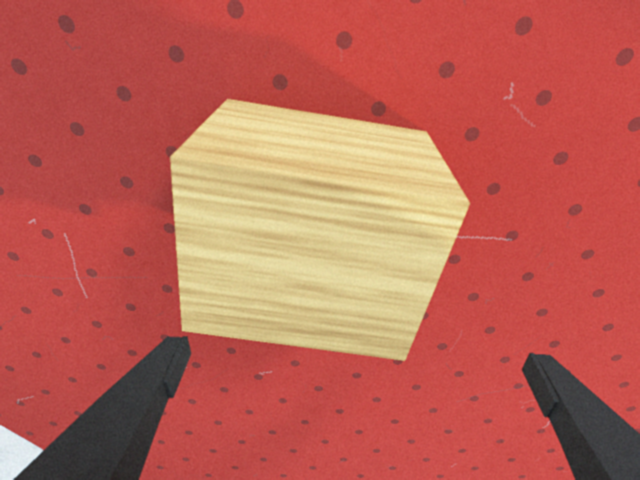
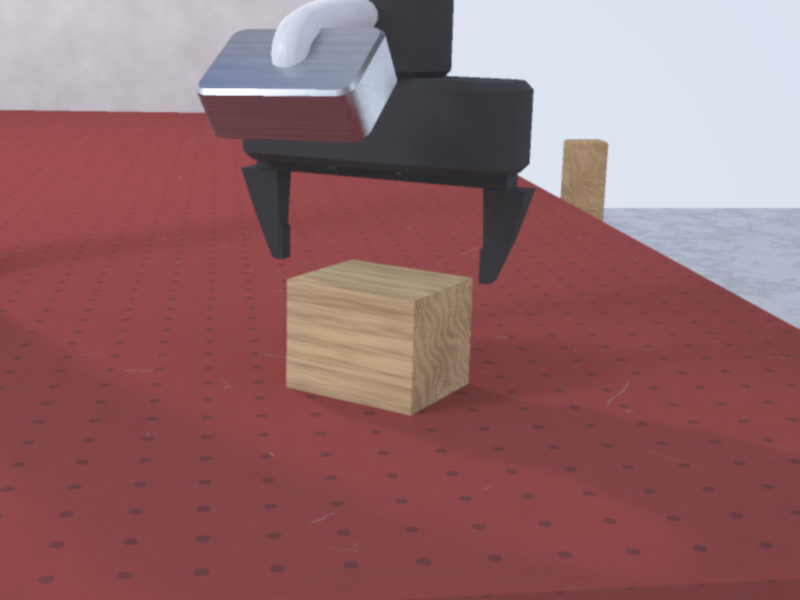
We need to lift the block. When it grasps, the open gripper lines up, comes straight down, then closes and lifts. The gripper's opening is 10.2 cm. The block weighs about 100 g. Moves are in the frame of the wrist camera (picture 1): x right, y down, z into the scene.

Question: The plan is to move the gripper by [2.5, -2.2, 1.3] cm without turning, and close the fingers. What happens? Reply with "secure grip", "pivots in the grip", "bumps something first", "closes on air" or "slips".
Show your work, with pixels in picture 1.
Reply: Open fingertips: [275, 270] and [578, 283]
Their height above the table: 2.3 cm
Way in: a finger hits the block at [256, 319].
Answer: bumps something first

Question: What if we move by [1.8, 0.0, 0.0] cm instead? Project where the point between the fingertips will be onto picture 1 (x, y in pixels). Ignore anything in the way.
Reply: [414, 352]

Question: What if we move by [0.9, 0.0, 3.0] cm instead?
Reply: [372, 329]

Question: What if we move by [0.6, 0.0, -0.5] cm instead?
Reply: [378, 358]

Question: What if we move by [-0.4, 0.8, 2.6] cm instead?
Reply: [337, 354]

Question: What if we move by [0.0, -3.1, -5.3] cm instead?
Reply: [385, 259]

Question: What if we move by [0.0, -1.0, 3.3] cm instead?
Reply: [348, 301]

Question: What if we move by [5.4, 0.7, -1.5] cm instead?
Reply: [566, 396]
